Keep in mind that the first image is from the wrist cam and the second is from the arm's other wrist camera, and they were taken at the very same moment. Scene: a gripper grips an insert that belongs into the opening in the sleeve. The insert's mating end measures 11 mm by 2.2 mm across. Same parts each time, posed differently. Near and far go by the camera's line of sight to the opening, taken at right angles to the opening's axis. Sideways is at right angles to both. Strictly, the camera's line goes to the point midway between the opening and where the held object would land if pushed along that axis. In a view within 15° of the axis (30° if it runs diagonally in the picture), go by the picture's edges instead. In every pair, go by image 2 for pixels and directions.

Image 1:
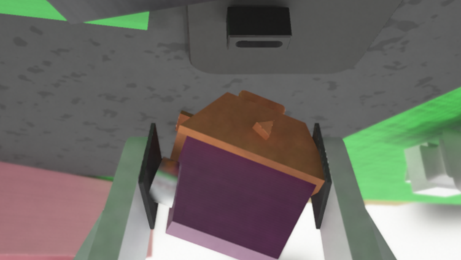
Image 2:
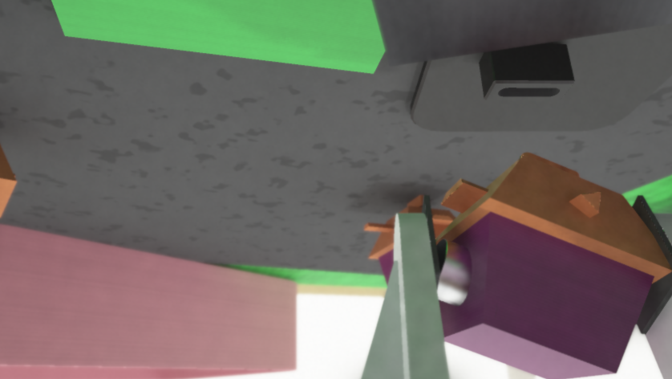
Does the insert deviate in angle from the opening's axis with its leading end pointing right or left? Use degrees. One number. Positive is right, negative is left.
15

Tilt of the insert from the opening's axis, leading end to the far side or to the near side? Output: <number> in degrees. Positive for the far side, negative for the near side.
13

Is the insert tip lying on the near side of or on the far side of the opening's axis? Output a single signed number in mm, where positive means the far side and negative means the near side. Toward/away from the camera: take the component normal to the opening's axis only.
-4

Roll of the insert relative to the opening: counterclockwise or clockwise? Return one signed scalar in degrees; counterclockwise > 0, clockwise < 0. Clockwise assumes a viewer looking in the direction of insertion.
-9

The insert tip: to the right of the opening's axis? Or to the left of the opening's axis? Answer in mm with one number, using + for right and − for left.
1

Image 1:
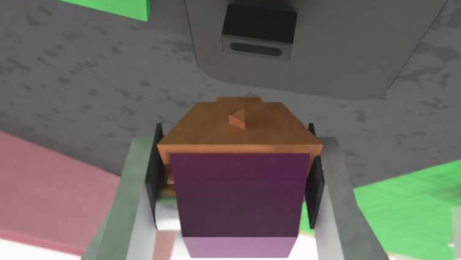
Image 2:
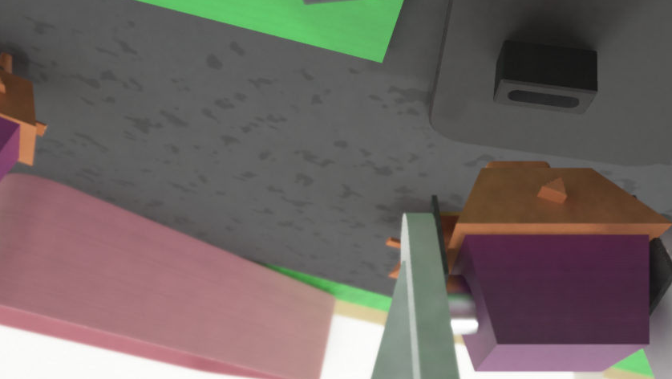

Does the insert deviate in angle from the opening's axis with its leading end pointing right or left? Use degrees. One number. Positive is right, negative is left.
-11

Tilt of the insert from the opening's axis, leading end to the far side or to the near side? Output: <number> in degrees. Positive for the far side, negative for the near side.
4

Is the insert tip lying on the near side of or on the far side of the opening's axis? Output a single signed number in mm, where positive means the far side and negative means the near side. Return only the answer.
6

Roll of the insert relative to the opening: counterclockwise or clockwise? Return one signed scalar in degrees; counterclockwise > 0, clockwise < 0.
-1

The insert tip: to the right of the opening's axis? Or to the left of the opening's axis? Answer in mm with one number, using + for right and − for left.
-4

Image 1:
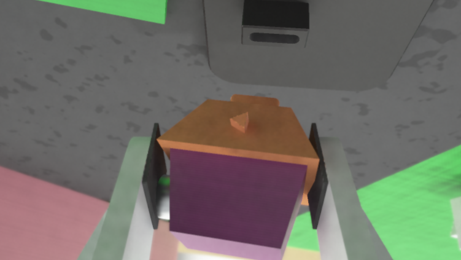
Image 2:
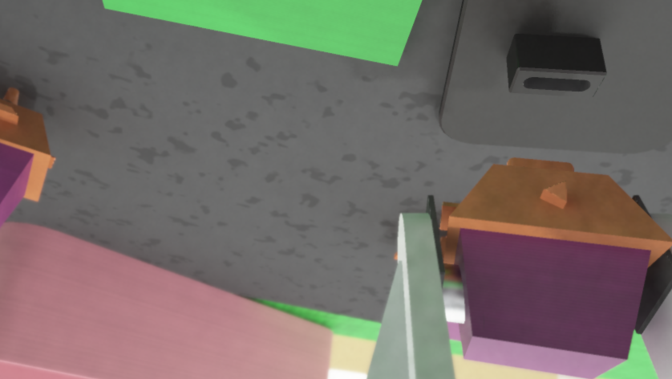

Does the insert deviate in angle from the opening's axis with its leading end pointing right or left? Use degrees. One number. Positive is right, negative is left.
6

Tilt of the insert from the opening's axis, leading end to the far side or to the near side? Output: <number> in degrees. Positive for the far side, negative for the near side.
0

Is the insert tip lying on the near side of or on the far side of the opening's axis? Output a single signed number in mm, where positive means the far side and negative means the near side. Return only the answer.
1

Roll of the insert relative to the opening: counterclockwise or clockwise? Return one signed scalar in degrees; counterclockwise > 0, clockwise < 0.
5

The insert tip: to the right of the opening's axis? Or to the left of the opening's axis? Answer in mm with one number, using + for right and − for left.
-4

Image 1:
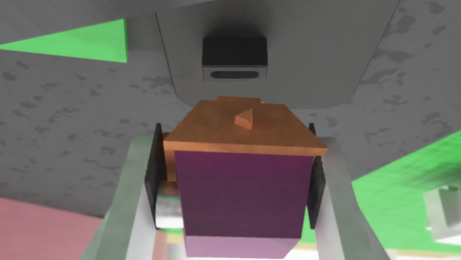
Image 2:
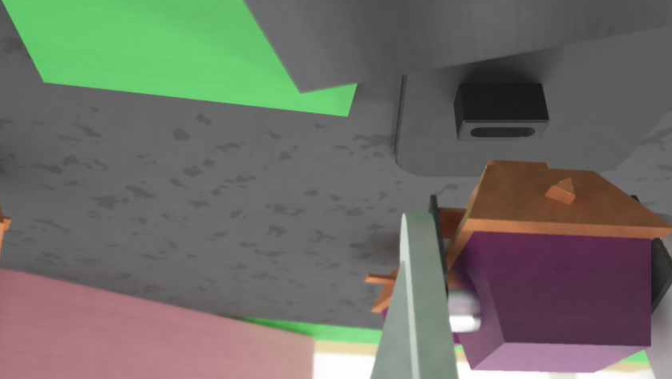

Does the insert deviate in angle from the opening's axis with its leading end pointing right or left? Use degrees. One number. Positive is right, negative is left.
-1

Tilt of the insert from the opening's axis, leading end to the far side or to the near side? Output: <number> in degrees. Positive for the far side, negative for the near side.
3

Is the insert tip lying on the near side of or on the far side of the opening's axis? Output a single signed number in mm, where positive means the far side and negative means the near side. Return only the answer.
-2

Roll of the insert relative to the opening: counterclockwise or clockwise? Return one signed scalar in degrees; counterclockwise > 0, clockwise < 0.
-5

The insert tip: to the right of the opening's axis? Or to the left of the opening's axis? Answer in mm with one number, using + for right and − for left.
2

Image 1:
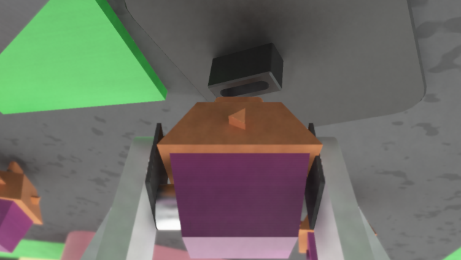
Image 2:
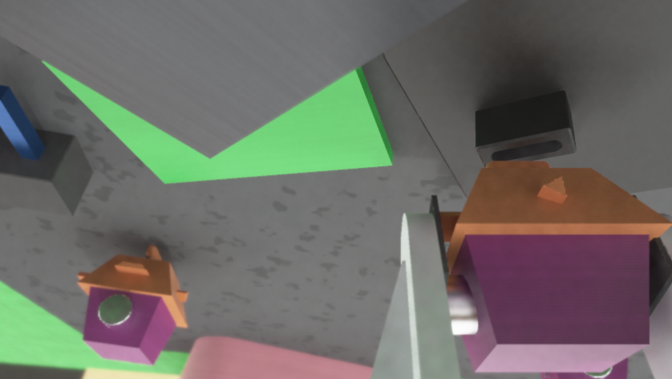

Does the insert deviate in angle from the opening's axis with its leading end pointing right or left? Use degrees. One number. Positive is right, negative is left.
-5

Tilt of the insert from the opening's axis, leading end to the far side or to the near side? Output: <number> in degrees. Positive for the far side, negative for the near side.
-3

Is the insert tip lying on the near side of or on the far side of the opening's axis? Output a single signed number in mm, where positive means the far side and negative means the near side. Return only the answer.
2

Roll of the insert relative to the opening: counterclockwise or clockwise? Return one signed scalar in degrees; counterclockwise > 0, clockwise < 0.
-27

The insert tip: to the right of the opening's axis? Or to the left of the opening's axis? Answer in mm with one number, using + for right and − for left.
-2
